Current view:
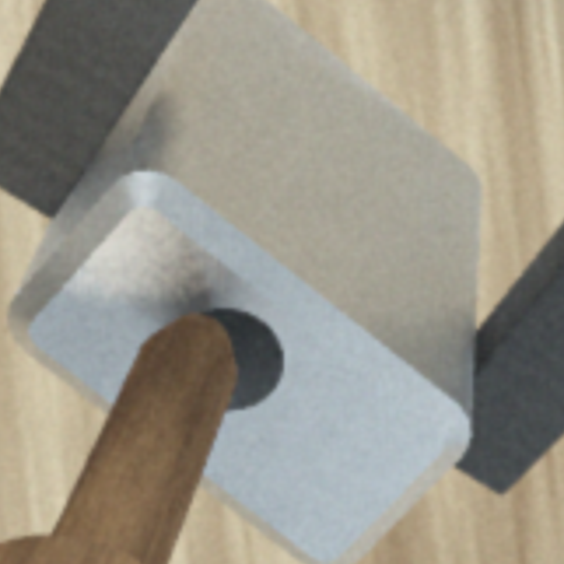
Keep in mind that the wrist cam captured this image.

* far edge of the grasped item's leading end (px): (189, 374)
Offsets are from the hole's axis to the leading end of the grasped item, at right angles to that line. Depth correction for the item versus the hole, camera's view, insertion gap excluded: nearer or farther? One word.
farther
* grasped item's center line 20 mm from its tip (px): (144, 468)
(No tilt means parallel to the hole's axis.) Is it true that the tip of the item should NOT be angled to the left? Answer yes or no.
no
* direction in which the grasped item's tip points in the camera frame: [0.10, -0.33, 0.94]
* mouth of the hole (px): (227, 359)
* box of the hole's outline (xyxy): [170, 308, 284, 410]
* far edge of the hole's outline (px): (213, 408)
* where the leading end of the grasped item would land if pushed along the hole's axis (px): (201, 329)
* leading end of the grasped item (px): (197, 344)
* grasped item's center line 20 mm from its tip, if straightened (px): (160, 469)
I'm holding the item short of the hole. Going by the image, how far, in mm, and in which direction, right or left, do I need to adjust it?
2.6 mm, right
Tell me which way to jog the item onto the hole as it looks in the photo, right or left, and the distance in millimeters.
Right, 2.6 millimeters
